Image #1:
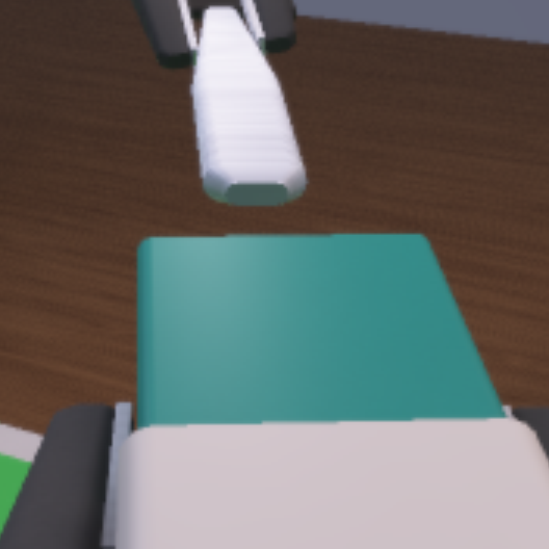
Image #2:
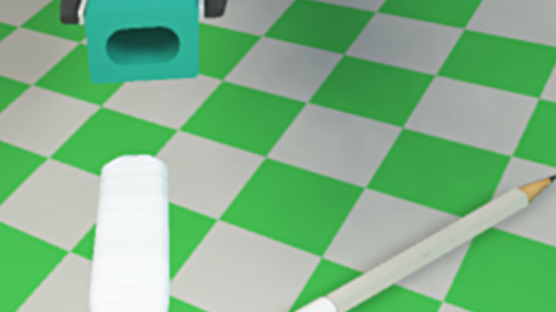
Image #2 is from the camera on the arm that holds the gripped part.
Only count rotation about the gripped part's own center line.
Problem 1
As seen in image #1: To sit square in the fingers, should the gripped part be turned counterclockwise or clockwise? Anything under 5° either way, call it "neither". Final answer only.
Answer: Counterclockwise

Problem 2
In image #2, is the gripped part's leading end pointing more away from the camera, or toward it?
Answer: Away

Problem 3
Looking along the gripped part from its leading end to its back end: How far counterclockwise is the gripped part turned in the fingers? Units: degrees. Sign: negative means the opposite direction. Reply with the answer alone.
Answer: -9

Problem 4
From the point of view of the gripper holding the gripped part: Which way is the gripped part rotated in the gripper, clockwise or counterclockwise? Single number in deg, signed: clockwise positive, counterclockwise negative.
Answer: -9
